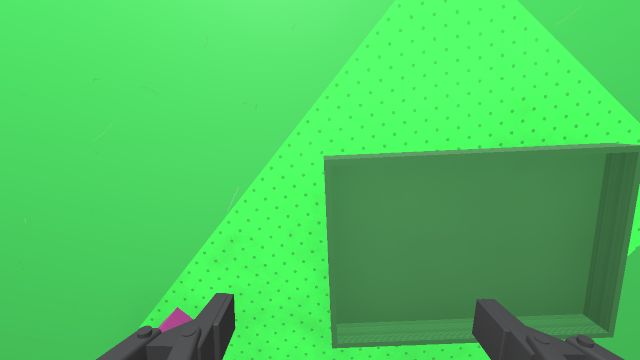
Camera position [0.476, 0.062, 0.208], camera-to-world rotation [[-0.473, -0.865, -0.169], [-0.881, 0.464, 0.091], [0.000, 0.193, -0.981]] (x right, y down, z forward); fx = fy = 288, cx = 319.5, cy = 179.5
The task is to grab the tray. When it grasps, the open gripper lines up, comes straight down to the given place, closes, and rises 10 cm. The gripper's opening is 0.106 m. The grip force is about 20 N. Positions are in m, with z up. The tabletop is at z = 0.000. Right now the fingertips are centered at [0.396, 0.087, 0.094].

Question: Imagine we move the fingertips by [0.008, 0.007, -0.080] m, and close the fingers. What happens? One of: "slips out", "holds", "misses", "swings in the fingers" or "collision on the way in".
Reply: holds

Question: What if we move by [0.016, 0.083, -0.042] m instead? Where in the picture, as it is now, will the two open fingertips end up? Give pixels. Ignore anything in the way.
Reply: [124, 302] and [299, 306]

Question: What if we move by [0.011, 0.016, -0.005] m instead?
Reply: [196, 299] and [426, 304]
